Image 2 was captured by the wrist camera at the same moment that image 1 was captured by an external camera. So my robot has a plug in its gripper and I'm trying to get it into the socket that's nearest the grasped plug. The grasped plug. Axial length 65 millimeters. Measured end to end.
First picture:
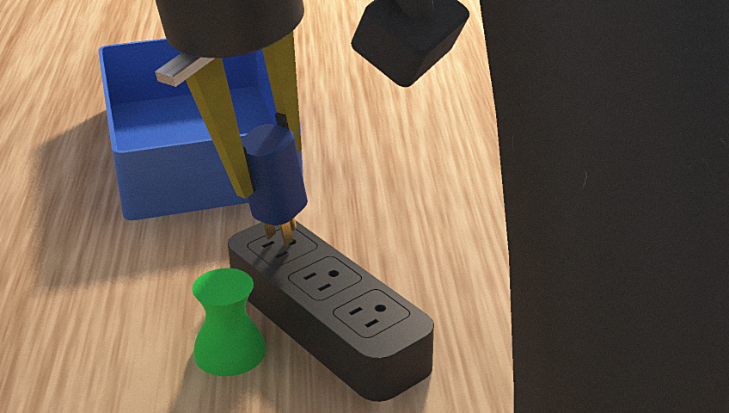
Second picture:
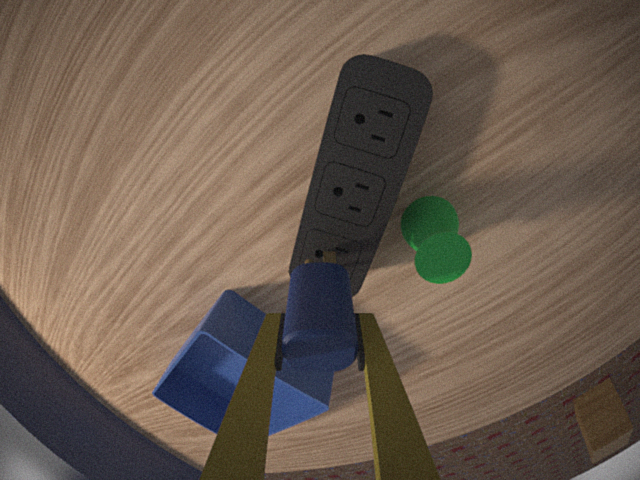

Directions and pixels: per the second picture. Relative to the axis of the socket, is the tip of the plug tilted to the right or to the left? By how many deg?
9° left

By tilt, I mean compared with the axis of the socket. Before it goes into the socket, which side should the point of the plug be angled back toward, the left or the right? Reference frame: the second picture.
It should be angled back toward the right.

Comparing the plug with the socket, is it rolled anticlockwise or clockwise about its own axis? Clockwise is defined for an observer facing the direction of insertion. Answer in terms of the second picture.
Anticlockwise

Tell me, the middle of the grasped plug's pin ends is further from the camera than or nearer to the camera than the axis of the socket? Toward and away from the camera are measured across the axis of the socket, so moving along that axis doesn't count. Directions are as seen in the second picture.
Further

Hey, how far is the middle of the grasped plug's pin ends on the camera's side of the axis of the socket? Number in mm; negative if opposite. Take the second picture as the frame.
-2.0

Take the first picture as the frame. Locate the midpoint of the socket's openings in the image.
(282, 245)

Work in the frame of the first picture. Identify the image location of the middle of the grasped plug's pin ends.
(286, 234)

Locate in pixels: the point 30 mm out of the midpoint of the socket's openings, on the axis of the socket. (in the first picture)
(279, 200)

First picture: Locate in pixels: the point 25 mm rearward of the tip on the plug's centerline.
(278, 199)

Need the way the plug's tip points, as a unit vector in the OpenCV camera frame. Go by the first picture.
[0.13, 0.77, 0.62]

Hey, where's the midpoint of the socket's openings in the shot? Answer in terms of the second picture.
(329, 257)

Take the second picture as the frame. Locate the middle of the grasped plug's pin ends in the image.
(319, 261)

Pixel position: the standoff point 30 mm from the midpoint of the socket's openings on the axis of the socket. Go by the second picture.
(322, 288)

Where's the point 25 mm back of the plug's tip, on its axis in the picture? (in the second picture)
(319, 290)

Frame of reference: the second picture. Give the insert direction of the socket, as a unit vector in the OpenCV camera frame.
[0.15, -0.46, 0.88]

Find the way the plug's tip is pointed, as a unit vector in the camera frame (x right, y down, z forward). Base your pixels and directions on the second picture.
[0.00, -0.50, 0.87]

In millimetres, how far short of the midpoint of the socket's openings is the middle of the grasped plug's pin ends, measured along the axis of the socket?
4.4 mm

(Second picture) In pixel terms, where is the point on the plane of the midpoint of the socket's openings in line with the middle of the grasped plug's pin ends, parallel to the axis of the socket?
(321, 257)

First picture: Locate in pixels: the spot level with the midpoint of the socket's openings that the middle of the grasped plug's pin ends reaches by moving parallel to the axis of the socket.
(286, 241)

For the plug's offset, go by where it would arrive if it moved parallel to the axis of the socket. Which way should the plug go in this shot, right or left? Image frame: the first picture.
It should go left.
